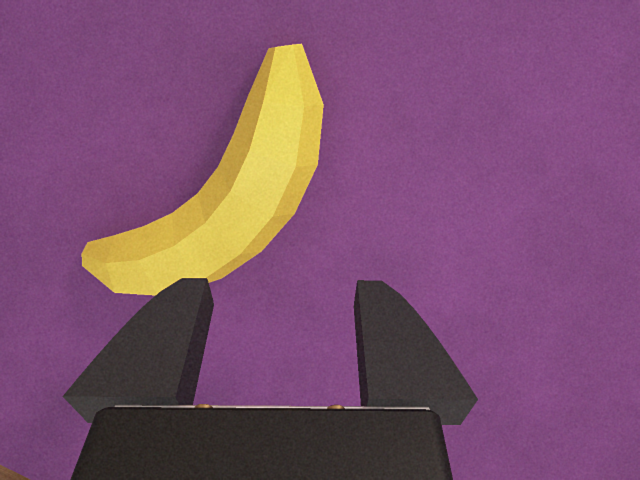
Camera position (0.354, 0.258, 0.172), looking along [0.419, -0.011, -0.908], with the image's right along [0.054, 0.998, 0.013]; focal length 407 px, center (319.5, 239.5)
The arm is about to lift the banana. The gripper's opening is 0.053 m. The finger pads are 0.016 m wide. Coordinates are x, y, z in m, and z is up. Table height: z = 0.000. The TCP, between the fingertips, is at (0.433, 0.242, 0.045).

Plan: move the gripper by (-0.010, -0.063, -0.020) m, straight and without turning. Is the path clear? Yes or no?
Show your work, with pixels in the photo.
Path of the gripper's tip: (283, 291) to (128, 253)
Height above the table: 0.045 m to 0.025 m
After 0.050 m, a finger hits the banana at (230, 260).
Answer: No

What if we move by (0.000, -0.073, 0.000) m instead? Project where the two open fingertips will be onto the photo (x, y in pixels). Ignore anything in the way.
(13, 301) and (159, 303)

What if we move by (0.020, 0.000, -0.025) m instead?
(231, 299) and (351, 300)

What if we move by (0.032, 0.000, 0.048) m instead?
(190, 471) and (372, 472)

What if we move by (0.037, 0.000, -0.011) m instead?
(231, 352) and (355, 353)
